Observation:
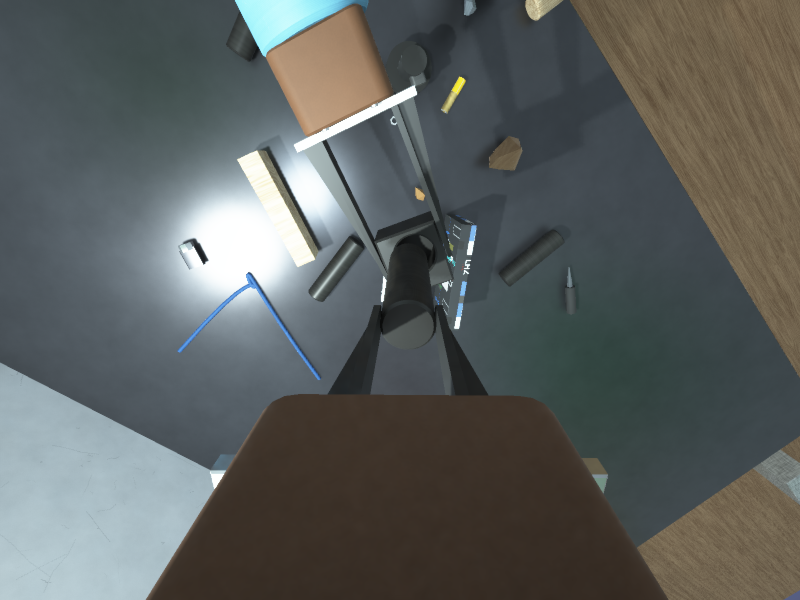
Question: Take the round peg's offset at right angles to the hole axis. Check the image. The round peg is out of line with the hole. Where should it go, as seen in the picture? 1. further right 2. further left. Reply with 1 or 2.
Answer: 1
